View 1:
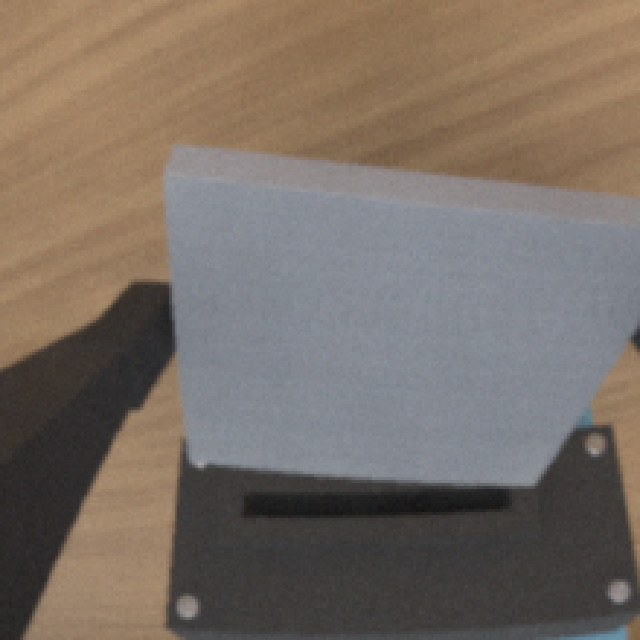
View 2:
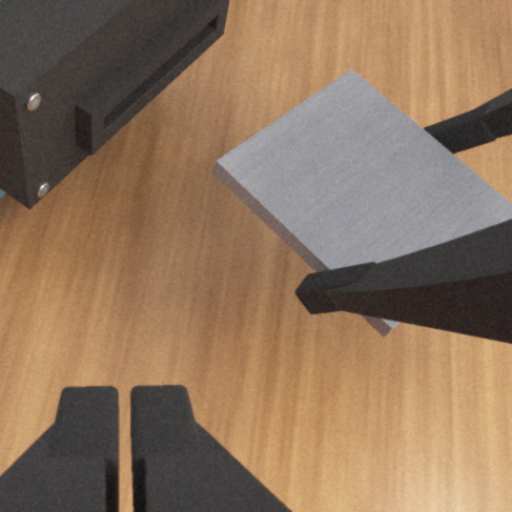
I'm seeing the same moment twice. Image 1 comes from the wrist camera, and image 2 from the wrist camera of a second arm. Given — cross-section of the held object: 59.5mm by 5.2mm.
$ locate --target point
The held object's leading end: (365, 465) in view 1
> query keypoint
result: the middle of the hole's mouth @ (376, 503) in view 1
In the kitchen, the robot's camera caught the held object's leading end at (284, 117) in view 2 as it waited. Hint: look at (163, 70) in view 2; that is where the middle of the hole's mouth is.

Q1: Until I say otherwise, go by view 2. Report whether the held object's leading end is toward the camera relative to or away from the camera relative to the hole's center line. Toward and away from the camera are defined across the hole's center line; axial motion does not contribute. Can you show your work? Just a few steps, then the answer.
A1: View 2: leading end at (284, 117), hole at (163, 70)
View 1: leading end at (365, 465), hole at (376, 503)
Let g be the gap along the axis, d the offset away from view 2's camera, and s the offset downward in view 2
s ≈ -5.8 mm
In view 2 it looks 37.7 mm out along the axis: 0.92 g + 0.39 d + 0.01 s = 37.7
In view 1 it looks -1.2 mm across the axis (right is positive): -0.61 d + 0.79 s = -1.2
Solving: g = 43.4 mm, d = -5.5 mm
Final answer: Toward
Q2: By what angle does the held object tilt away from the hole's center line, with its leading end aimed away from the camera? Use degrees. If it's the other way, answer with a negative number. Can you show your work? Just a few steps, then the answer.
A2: If it were straight, the held object would be seen about 76° from end-on
It's seen about 73° from end-on
Its rear end leans 76 - 73 = 3° toward the camera, so its leading end points away from the camera
Final answer: 3
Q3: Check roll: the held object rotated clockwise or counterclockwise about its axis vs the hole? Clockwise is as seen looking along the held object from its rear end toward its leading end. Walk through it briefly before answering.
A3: Across its leading end, its midline runs from (213, 166) to (348, 74)
Matched to the hole, that would run from (213, 167) to (349, 72)
So it's rolled about 2° clockwise
Final answer: Clockwise
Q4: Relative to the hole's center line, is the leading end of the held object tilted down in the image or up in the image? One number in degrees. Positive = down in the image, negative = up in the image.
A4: -11
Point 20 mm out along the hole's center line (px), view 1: (373, 471)
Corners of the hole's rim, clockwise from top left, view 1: (244, 491), (509, 483), (512, 508), (243, 516)
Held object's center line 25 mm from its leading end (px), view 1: (387, 388)
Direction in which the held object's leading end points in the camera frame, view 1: [-0.17, 0.74, 0.65]
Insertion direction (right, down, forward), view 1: [0.00, 0.69, 0.73]
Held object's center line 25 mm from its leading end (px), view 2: (347, 174)
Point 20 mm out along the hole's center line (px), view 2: (214, 100)
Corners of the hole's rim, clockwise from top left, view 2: (104, 117), (218, 14), (216, 29), (104, 131)
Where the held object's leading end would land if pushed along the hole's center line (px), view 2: (166, 50)
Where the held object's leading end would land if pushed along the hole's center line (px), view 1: (375, 536)
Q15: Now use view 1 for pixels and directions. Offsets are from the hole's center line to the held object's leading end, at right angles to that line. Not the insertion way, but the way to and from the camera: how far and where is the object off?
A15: 8.0 mm too close to the camera
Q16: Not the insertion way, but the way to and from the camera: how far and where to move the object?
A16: 8.0 mm farther from the camera
